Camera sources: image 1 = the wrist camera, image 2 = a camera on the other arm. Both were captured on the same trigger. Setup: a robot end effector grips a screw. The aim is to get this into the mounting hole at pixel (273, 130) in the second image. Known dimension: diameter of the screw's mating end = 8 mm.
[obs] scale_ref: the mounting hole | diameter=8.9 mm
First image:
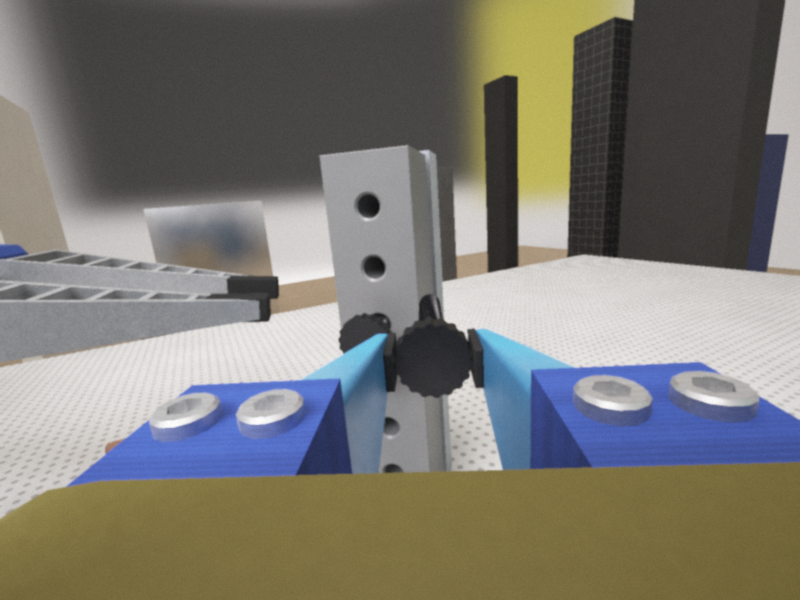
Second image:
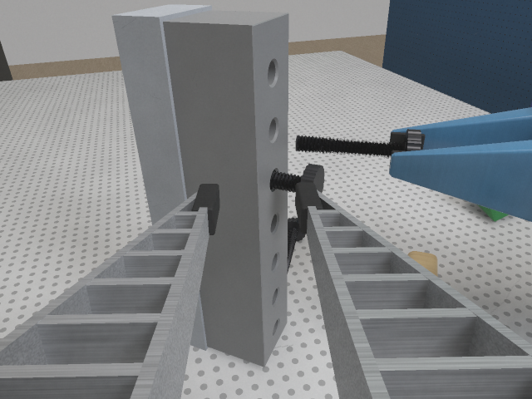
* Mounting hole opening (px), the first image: [373, 268]
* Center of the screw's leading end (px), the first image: [429, 303]
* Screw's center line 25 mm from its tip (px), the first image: [430, 324]
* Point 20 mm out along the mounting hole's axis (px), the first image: [356, 279]
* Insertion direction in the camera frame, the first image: [0.23, -0.26, 0.94]
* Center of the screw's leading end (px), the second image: [296, 143]
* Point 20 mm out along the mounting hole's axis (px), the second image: [321, 136]
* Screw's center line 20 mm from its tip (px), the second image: [340, 146]
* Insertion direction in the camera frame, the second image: [-0.92, -0.19, 0.36]
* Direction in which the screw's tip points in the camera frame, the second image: [-0.97, -0.10, 0.22]
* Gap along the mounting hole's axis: 2 mm
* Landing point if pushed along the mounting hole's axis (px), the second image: [291, 142]
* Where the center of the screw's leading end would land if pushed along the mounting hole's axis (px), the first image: [430, 302]

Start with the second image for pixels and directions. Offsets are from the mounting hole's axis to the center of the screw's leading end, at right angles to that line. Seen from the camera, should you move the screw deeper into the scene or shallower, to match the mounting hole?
Shallower

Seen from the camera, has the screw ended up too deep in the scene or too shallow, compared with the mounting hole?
Too deep

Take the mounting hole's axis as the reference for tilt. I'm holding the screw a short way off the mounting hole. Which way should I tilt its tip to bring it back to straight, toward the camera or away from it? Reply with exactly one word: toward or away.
away

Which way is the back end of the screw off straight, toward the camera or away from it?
Away from the camera, by 9°.

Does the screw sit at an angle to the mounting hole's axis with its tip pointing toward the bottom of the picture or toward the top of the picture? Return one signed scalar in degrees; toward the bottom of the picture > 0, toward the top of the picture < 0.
4
